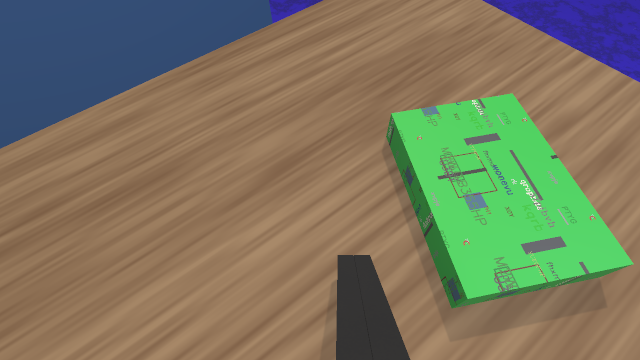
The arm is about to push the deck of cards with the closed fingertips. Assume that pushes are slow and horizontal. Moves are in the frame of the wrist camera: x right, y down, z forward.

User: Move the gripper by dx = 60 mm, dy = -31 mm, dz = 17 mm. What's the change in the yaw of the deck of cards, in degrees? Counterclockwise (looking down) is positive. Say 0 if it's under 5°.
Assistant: 0

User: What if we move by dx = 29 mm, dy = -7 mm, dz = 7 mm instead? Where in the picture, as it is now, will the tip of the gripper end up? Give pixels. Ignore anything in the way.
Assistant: (413, 248)
